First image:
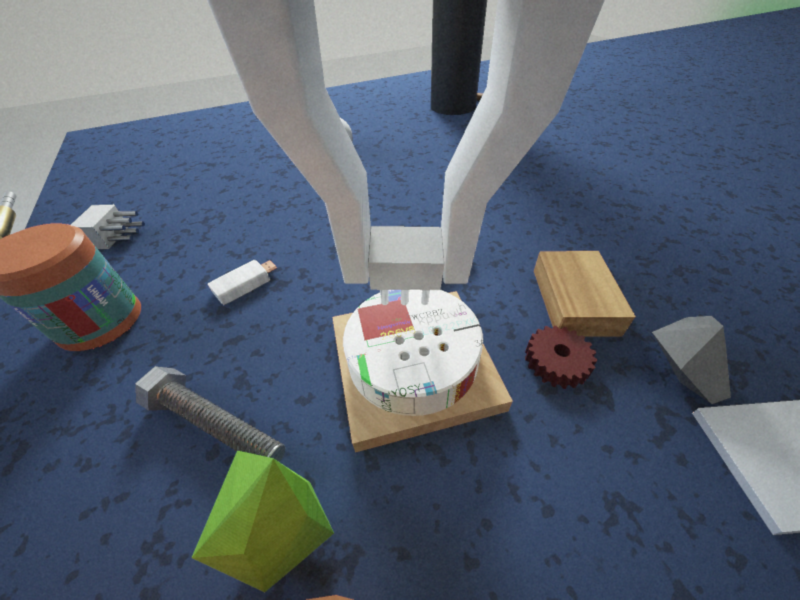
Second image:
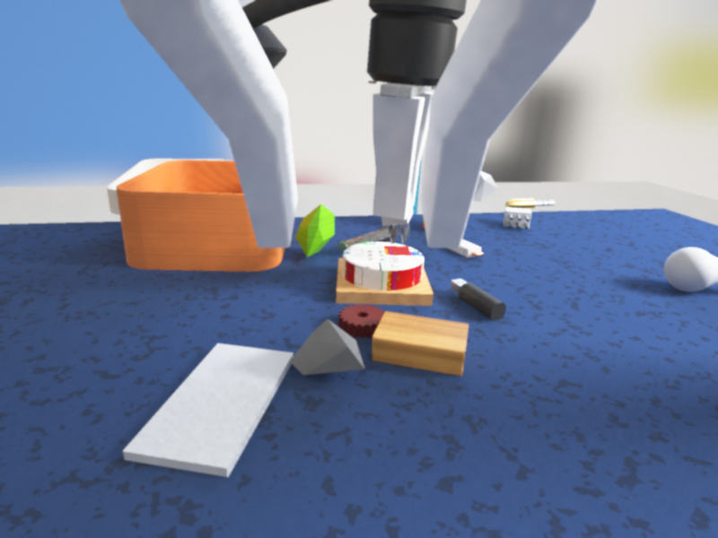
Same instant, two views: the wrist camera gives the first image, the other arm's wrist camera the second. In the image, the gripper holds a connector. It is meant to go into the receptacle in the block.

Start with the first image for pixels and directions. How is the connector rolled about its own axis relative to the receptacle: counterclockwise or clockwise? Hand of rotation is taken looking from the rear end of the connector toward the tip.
clockwise
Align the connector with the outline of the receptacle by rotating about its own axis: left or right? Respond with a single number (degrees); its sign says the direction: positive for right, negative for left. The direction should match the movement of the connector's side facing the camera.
15
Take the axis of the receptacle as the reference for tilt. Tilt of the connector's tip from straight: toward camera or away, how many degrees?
Away, 10°
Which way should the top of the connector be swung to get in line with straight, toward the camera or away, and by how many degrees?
Away from the camera, 10°
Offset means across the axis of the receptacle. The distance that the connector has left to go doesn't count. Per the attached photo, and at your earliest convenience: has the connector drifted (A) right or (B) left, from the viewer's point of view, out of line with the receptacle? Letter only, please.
B
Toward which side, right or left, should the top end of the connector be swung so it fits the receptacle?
left
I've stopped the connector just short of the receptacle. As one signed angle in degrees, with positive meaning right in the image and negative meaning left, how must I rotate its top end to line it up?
-3°
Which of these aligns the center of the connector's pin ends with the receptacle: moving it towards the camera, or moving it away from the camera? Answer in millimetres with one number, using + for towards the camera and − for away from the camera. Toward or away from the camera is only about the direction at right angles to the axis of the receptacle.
16.3
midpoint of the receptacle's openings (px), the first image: (421, 343)
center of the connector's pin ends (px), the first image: (404, 293)
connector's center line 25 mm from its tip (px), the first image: (405, 252)
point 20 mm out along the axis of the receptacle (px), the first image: (421, 309)
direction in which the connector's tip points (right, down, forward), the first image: [-0.02, 0.56, 0.83]
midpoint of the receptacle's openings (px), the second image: (374, 255)
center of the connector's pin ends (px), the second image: (400, 239)
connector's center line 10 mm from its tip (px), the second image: (398, 225)
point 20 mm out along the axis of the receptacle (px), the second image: (376, 227)
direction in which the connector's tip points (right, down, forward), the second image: [0.14, 0.92, 0.36]
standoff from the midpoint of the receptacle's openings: 11.7 mm
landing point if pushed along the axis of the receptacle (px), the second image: (399, 254)
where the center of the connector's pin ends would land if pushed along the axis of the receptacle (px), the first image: (405, 312)
